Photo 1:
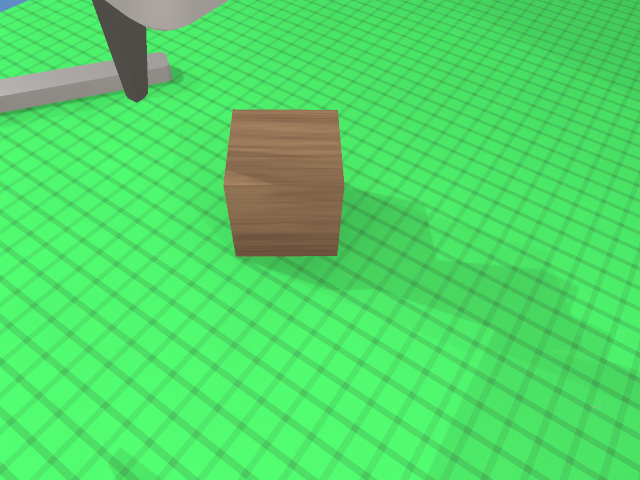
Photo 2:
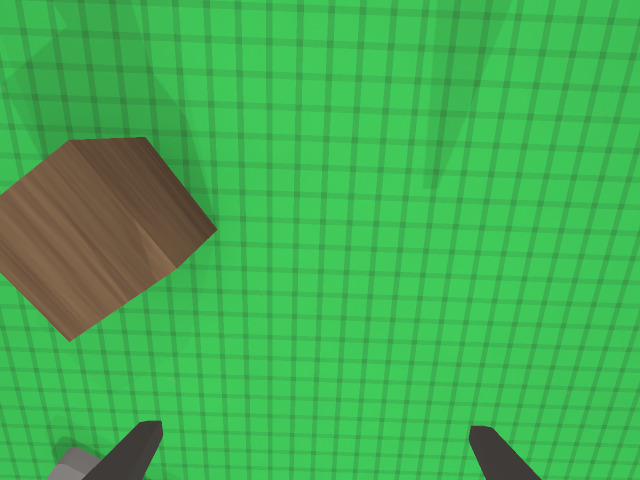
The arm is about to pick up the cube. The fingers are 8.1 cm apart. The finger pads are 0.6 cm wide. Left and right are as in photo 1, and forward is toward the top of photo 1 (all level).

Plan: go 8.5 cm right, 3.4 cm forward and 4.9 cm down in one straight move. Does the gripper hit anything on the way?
Yes.
